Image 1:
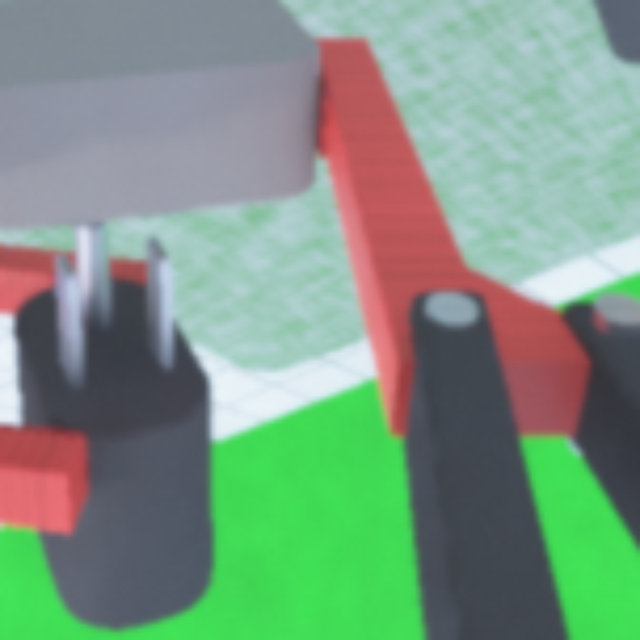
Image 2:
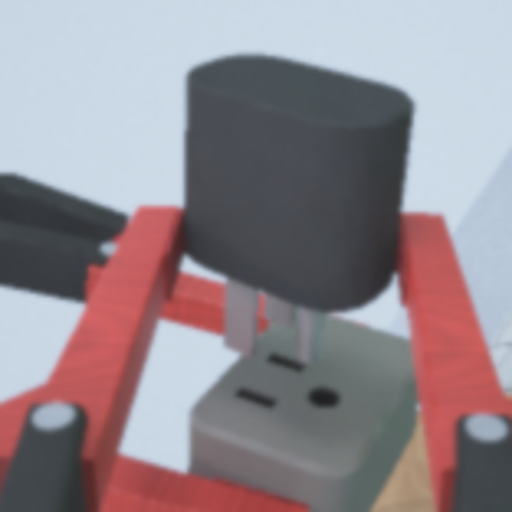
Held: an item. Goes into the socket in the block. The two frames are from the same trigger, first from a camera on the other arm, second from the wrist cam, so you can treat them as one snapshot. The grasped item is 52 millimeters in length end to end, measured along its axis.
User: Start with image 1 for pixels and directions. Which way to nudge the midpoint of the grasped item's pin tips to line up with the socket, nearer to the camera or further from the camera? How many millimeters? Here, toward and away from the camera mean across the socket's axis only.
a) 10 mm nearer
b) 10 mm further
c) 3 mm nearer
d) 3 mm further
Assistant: d

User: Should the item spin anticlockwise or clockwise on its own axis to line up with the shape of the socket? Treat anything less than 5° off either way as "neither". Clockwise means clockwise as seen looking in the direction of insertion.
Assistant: anticlockwise
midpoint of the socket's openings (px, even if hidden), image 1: [97, 171]
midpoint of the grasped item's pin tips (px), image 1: [102, 237]
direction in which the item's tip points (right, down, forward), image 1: [-0.02, -0.93, -0.36]
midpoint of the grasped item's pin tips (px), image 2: [282, 346]
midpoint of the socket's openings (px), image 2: [295, 387]
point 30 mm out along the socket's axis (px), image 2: [305, 250]
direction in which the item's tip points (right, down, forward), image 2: [-0.07, 0.90, 0.43]
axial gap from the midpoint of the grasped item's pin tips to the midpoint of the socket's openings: 8 mm
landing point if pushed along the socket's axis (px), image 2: [279, 382]
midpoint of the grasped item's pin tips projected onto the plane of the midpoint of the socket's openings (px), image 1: [99, 183]
